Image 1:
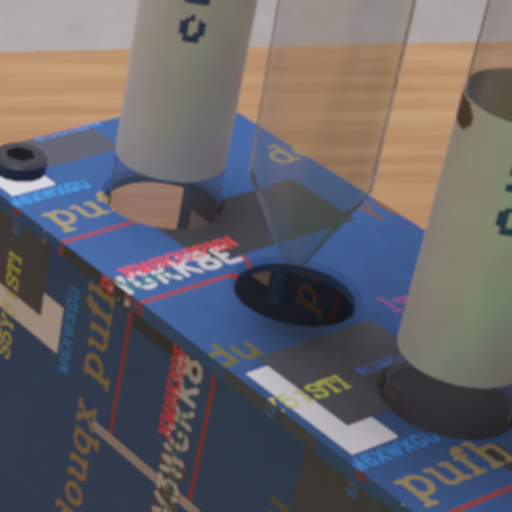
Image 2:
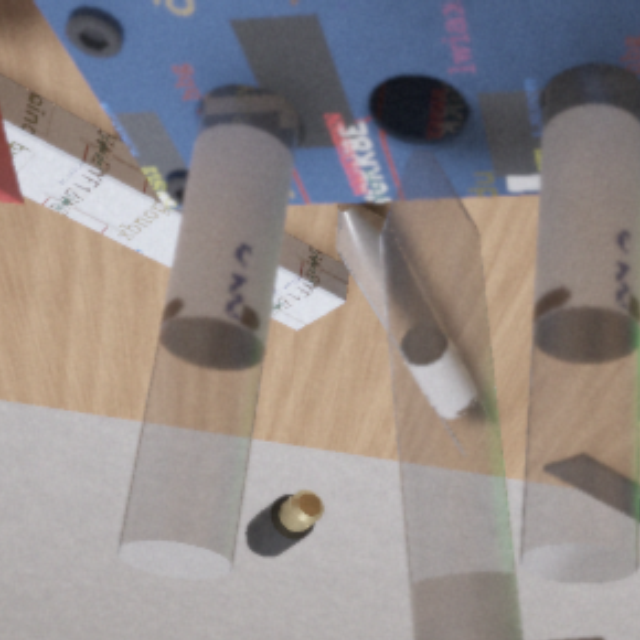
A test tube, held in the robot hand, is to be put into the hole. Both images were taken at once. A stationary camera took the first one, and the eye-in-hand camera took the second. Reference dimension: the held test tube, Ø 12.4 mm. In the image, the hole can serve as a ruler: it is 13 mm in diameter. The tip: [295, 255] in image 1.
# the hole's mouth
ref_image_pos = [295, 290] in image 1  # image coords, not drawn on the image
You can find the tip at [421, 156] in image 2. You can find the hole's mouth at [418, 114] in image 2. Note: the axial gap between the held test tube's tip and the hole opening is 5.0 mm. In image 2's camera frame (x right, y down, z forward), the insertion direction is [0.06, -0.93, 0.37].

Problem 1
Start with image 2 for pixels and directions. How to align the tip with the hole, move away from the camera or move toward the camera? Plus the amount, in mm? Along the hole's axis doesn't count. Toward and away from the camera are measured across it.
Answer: Toward, 2 mm
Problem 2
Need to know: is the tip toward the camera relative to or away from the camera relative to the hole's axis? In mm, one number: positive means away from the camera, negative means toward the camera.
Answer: 2
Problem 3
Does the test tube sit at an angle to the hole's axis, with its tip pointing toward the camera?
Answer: Yes
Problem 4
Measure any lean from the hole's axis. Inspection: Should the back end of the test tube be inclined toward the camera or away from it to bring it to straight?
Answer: The back end should be inclined 8.0° toward the camera.
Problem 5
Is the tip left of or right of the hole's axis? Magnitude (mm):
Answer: Right, 1 mm
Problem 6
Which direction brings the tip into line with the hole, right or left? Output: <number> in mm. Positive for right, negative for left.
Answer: -1
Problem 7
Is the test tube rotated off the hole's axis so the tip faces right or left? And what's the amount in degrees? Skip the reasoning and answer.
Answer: Left, 10.3°
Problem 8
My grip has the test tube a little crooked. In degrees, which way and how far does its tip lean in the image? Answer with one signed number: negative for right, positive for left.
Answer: 10.3°
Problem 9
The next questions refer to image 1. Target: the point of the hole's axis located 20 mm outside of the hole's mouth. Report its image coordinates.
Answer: [333, 122]
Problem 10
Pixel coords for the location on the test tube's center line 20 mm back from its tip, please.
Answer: [325, 105]
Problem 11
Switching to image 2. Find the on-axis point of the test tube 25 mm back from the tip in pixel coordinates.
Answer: [439, 342]
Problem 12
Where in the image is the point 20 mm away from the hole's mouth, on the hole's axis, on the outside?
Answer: [404, 247]
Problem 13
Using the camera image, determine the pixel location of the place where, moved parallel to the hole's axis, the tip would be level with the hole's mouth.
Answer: [424, 124]
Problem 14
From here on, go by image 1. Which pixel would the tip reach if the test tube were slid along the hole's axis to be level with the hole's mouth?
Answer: [286, 296]
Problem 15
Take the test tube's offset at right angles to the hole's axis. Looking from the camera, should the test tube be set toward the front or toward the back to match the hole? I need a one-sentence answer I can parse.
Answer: It should be set toward the back.
